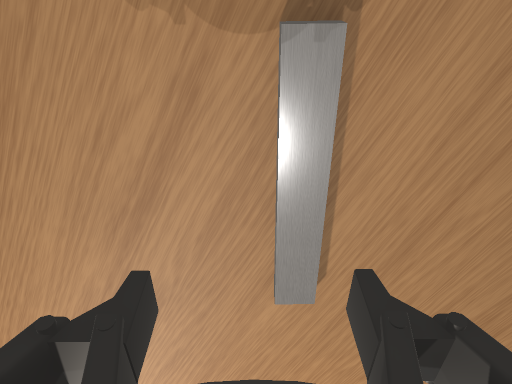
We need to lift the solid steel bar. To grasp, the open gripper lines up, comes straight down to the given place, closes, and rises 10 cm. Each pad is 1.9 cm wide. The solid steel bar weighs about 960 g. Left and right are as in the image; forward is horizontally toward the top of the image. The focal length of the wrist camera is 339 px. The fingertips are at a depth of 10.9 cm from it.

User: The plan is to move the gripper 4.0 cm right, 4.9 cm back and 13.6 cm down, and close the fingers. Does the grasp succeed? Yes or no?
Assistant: Yes
